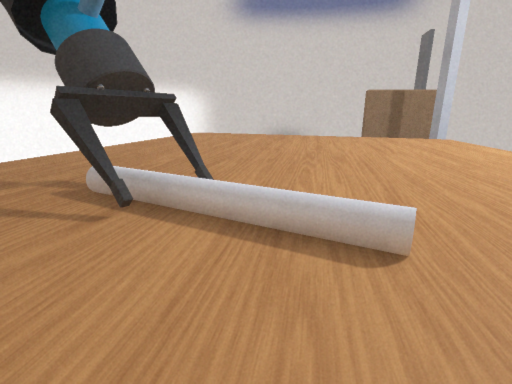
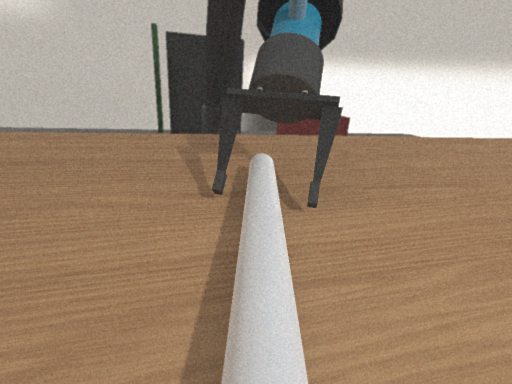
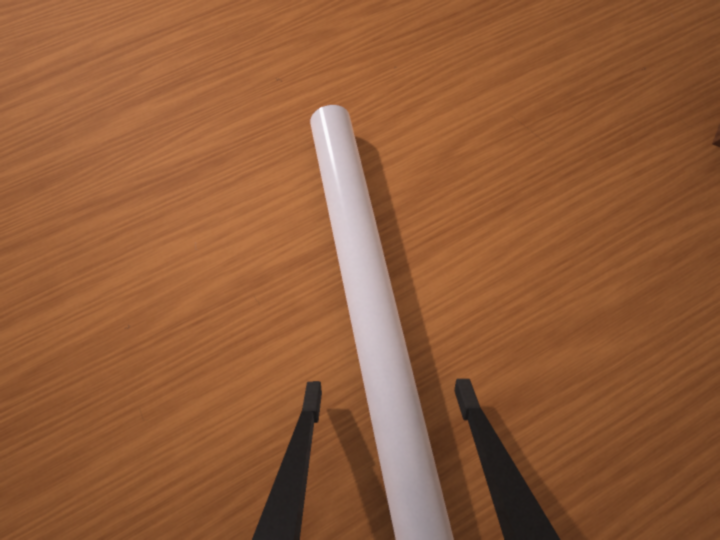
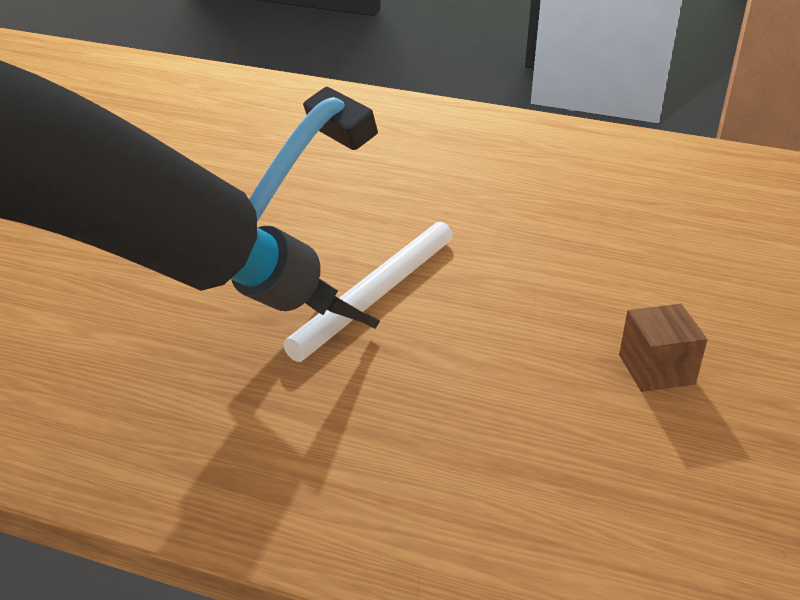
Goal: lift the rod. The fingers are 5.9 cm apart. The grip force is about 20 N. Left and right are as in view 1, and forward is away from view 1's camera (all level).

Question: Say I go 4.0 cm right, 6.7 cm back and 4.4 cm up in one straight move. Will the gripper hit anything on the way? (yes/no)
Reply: no
